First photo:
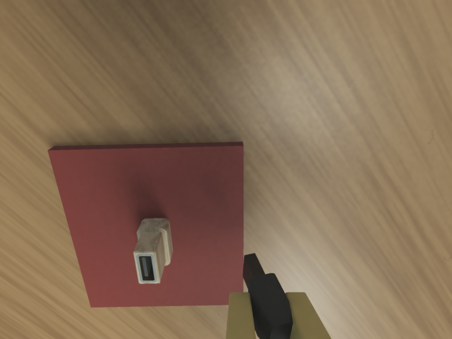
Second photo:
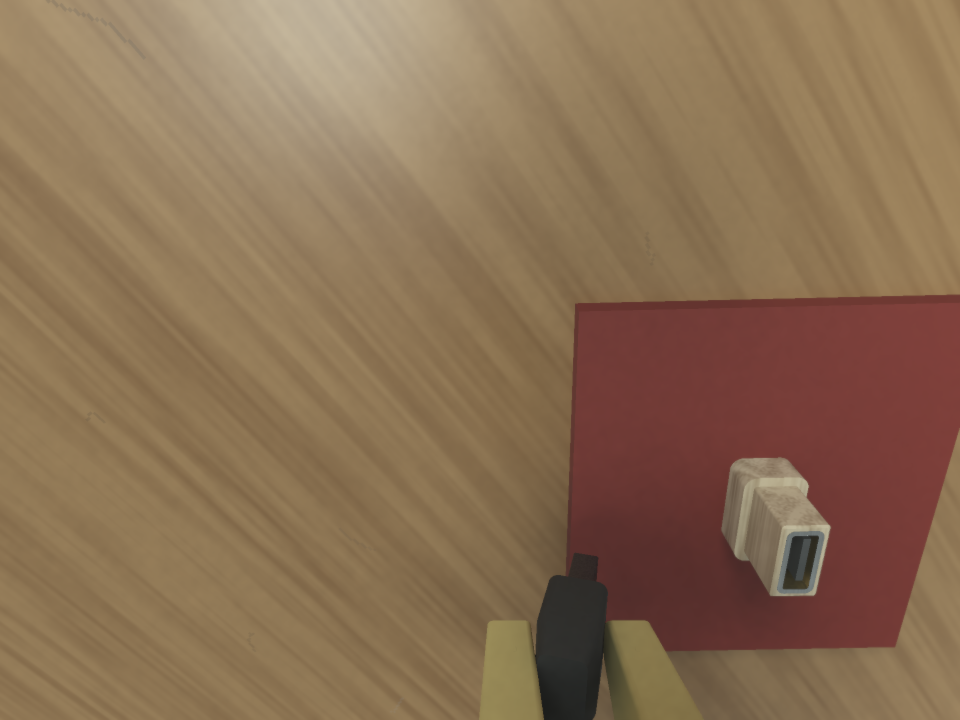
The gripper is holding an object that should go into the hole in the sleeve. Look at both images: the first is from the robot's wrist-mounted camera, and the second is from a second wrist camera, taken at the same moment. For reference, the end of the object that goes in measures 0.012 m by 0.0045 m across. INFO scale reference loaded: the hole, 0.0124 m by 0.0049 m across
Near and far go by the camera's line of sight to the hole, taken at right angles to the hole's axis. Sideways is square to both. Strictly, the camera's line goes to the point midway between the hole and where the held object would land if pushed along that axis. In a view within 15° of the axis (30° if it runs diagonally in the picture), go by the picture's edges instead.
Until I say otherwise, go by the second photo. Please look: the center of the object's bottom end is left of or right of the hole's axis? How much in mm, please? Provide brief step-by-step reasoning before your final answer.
Tip at (584, 582), hole at (800, 562)
Gap along the axis ≈ 1.5 mm
Pushed straight in, it lands at (583, 577)
Its miss has a component of 204.1 px left
Scale that way ≈ 5.43 px/mm
Offset = 204.1 / 5.43 = 37.6 mm
So: 37.6 mm left
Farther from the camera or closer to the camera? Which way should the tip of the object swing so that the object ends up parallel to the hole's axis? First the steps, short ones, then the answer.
Tip at (584, 582)
20 mm back along its center line: (569, 654)
If it were straight, that would be at (604, 672)
The difference has a component of 23.9 px closer to the camera
At about 4.92 px/mm, that's 23.9 / 4.92 = 4.9 mm
Its tail end leans asin(4.9 / 20) = 14° that way, so its tip points farther from the camera
So: Closer
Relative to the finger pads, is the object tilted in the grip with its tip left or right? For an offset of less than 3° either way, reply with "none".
Right
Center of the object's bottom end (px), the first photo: (248, 264)
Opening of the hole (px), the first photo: (146, 268)
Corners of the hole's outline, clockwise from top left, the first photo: (138, 256), (151, 255), (154, 280), (142, 280)
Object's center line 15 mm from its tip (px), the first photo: (263, 297)
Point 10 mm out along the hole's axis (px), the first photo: (140, 287)
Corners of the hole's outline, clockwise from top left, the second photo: (792, 535), (819, 535), (807, 589), (781, 589)
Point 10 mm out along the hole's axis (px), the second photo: (827, 602)
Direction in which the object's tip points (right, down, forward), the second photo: [0.27, -0.23, 0.93]
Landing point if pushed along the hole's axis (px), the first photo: (248, 261)
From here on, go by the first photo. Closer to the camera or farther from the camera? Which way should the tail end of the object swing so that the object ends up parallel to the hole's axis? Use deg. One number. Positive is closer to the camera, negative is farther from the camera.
6
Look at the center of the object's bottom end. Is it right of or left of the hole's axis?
Right
